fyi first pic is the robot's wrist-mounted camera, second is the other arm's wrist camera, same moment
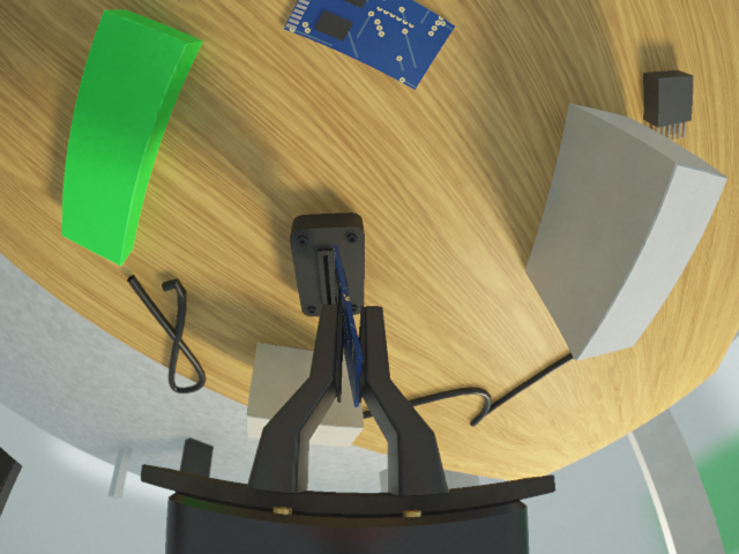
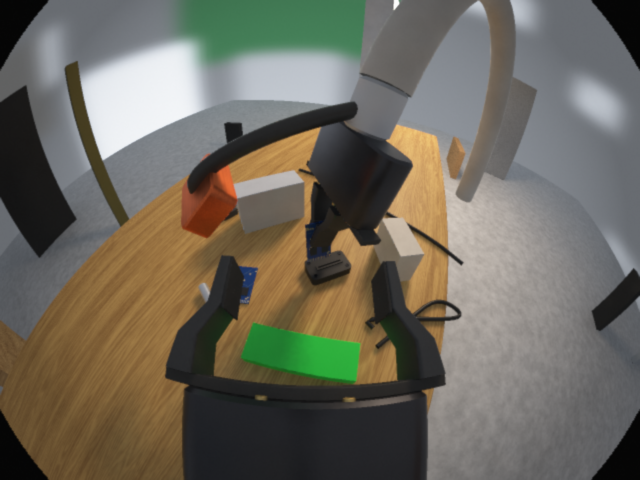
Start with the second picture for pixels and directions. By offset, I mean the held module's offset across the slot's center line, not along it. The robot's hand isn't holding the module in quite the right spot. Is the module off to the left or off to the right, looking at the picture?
It's off to the left.

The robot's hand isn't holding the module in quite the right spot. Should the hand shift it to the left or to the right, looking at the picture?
It should shift it to the right.

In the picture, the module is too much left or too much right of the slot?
Too much left

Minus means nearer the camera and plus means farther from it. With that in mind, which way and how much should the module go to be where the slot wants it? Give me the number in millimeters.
+2 mm

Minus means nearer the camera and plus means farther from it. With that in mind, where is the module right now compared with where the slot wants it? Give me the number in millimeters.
-2 mm

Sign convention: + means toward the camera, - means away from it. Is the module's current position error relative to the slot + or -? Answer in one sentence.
The error is +.

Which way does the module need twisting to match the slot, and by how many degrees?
Counterclockwise, 2°

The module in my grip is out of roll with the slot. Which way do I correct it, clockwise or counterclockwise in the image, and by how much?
Counterclockwise, by 2°.

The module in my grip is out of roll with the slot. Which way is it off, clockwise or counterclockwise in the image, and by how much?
Clockwise, by 2°.

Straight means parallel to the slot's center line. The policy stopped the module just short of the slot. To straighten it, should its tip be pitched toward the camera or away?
Its tip should be pitched away from the camera.

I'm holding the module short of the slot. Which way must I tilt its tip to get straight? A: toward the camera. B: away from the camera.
B

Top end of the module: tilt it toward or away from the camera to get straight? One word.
toward

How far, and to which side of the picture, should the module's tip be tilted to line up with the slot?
3° to the left

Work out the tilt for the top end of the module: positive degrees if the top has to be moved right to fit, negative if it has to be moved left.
+3°

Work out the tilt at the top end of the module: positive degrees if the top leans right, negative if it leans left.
-3°
